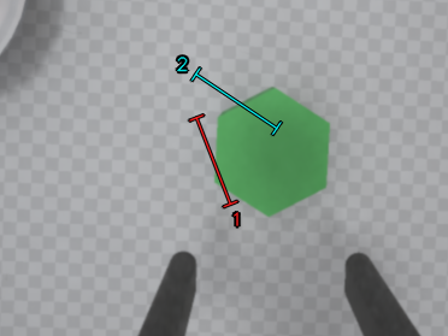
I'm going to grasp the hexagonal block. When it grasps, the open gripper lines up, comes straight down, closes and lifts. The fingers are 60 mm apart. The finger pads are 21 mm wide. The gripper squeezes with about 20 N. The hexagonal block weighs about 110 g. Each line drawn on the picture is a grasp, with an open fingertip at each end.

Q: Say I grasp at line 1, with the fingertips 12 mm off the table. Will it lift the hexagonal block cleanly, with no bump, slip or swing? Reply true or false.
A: false
